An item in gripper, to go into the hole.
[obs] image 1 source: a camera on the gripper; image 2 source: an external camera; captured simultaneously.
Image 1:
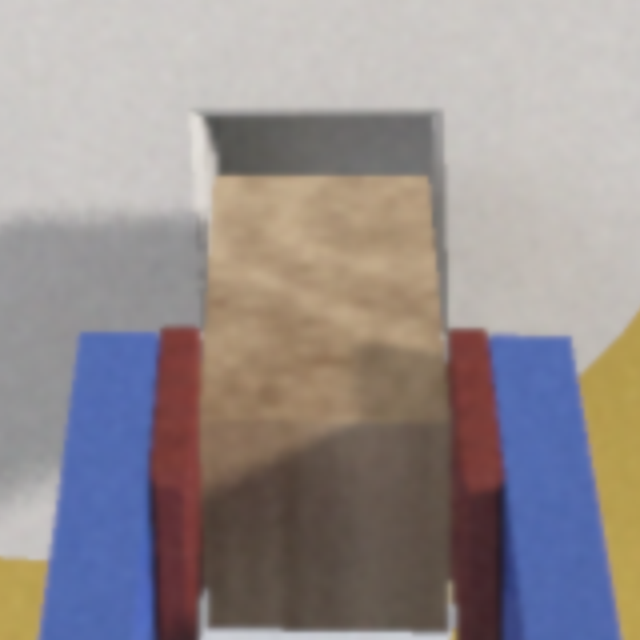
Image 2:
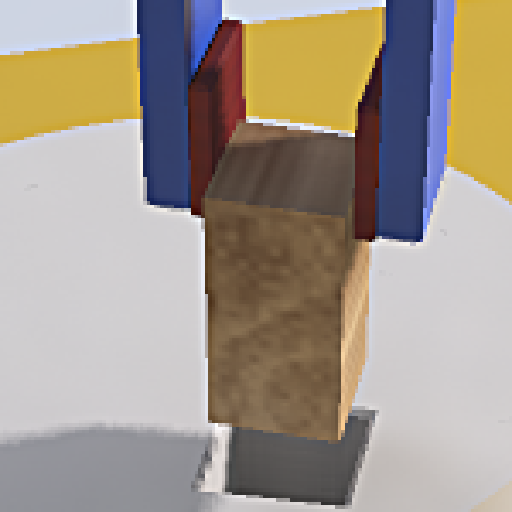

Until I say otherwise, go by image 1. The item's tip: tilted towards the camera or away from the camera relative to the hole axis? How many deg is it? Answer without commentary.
Towards, 3°

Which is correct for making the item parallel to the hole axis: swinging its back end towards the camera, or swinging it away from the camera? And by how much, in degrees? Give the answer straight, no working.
Towards, 3°
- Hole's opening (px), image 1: [320, 225]
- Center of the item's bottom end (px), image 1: [322, 270]
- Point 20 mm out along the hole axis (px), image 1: [309, 373]
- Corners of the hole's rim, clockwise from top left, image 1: [201, 121], [432, 120], [437, 329], [211, 327]
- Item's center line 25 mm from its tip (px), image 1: [325, 494]
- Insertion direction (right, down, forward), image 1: [0.13, -0.27, 0.95]
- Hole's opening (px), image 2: [286, 448]
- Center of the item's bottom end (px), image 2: [289, 390]
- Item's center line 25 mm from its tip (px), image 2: [290, 195]
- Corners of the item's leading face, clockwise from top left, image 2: [241, 341], [366, 359], [339, 442], [209, 422]
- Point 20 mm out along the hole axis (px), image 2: [281, 294]
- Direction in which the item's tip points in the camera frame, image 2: [-0.03, 0.77, 0.64]
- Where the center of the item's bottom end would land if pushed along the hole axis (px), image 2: [290, 446]
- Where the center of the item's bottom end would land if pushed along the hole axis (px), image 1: [325, 219]
